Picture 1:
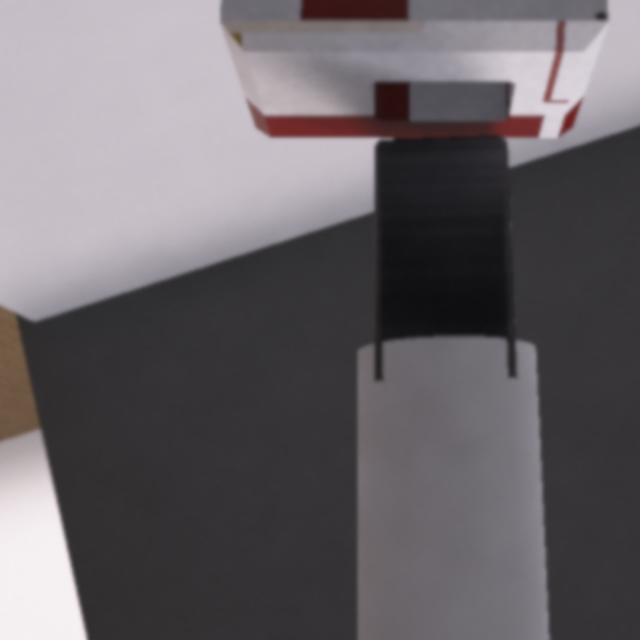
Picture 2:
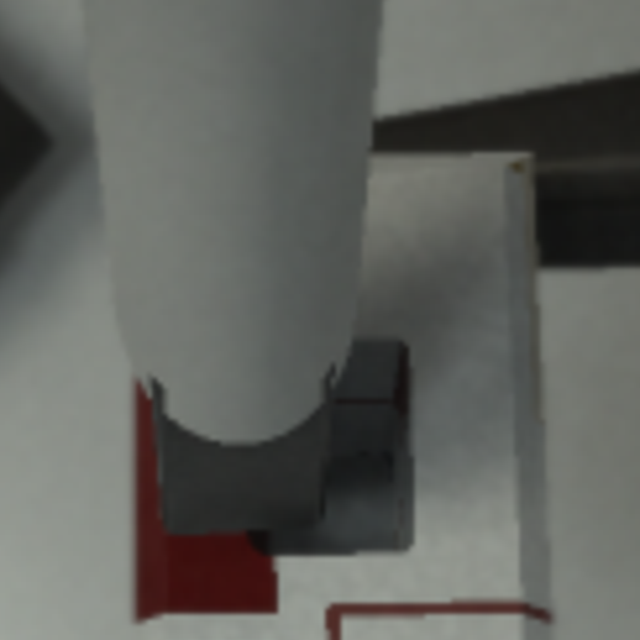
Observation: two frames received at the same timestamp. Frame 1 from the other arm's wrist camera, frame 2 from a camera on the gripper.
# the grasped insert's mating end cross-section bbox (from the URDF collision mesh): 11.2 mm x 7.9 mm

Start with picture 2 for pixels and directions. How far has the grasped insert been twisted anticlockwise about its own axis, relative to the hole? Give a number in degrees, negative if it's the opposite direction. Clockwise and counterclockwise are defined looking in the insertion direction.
3
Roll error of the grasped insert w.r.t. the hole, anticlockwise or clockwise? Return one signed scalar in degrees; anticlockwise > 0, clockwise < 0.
3
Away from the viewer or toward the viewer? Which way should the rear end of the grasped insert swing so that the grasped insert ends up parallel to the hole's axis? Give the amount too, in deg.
away, 1°
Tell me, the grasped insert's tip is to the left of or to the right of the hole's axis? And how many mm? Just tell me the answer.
left, 4.6 mm
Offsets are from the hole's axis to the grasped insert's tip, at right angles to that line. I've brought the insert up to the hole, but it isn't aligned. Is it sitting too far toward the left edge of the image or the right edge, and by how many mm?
The left edge, 4.6 mm
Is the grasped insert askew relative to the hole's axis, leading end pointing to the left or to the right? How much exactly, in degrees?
0°
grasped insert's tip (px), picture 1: (442, 152)
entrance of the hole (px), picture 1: (442, 101)
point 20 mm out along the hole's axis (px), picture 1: (444, 340)
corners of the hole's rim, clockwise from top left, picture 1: (370, 80), (516, 80), (508, 121), (374, 121)
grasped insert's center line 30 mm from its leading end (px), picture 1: (450, 514)
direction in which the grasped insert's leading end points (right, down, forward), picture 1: [-0.01, -0.95, 0.31]
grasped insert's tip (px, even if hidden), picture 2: (236, 426)
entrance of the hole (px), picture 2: (329, 445)
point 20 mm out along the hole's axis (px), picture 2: (345, 281)
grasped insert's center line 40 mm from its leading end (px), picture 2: (232, 43)
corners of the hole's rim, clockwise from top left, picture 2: (245, 338), (409, 337), (416, 554), (247, 555)
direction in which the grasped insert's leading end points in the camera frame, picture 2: [0.03, 0.31, 0.95]
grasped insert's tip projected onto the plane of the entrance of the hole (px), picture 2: (235, 446)
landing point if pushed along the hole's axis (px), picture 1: (441, 123)
